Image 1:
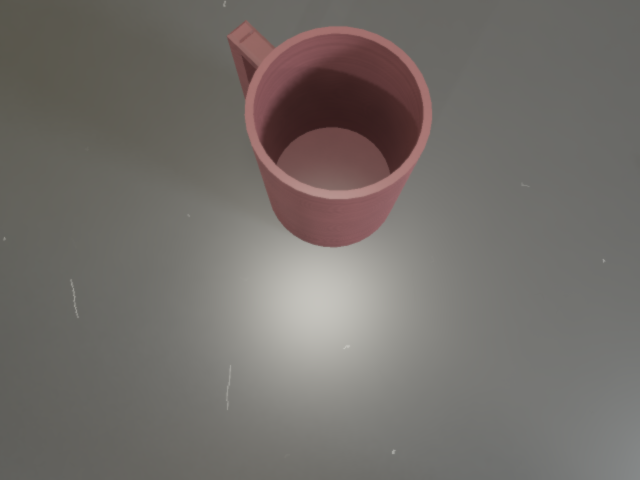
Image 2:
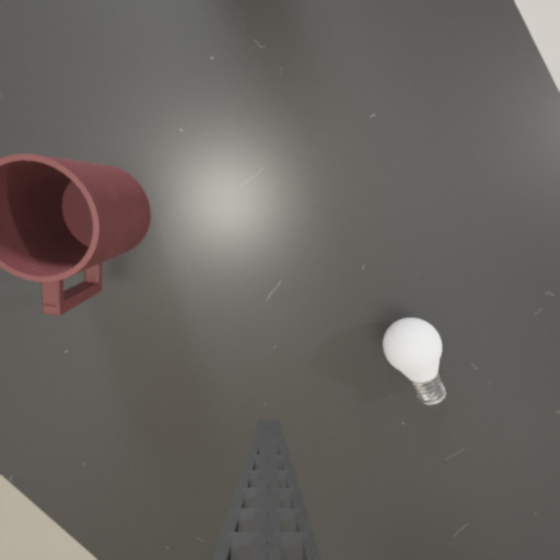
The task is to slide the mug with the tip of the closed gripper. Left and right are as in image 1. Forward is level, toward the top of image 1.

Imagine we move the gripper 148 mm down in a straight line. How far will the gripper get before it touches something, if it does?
All the way
